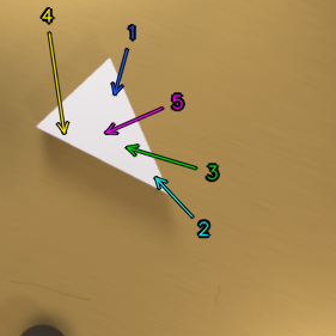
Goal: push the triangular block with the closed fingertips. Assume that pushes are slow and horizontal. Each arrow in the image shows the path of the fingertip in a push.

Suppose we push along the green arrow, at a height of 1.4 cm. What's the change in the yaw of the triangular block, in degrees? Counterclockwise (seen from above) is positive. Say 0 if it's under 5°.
-21
